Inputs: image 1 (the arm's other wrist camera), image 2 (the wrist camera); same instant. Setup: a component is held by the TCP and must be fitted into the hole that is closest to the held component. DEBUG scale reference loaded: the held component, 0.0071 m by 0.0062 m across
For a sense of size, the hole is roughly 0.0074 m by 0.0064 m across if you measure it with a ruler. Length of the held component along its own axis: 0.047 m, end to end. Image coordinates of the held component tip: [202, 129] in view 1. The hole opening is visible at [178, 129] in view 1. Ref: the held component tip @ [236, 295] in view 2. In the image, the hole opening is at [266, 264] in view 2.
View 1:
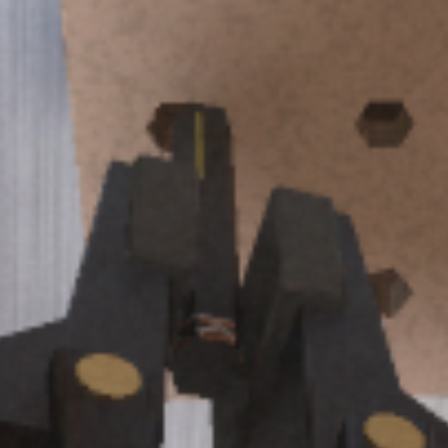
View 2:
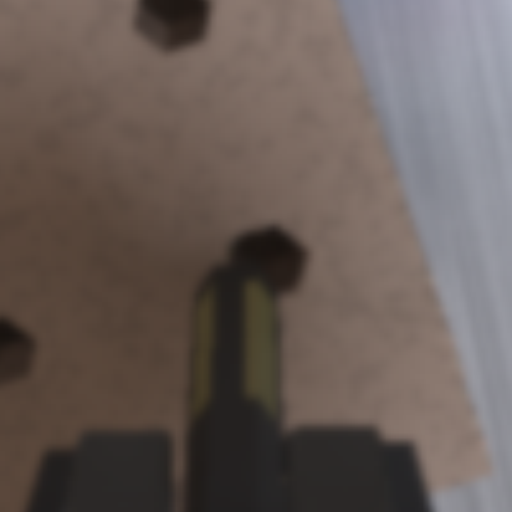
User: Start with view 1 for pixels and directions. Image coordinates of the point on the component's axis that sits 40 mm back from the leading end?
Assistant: [204, 322]
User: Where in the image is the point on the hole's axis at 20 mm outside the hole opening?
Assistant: [167, 220]
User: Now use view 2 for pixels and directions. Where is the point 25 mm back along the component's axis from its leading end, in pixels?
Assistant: [233, 493]
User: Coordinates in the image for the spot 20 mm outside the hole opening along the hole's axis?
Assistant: [278, 397]
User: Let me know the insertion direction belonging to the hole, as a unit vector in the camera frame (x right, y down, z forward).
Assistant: [-0.05, -0.26, 0.96]
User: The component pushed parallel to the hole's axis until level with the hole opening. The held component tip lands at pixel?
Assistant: [236, 284]
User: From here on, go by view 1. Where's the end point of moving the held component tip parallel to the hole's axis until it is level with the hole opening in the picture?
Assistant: [203, 121]
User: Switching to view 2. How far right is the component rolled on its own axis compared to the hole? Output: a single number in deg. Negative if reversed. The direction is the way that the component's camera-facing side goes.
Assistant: +18
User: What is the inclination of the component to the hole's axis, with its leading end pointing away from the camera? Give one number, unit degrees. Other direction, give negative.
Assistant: -3
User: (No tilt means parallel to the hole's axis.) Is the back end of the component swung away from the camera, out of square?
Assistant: Yes
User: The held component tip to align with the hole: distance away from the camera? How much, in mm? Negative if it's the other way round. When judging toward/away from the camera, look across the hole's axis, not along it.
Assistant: -2
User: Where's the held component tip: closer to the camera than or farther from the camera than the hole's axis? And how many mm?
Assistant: farther, 2 mm
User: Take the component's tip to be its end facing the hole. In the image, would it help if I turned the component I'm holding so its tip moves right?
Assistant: No
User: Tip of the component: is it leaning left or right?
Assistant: Right.
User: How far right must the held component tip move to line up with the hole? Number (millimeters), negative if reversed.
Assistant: +3
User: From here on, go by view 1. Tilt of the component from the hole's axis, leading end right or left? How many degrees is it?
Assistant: left, 2°
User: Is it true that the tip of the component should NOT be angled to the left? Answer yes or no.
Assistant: yes
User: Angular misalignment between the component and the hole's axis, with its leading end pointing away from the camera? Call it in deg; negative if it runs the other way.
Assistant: +3
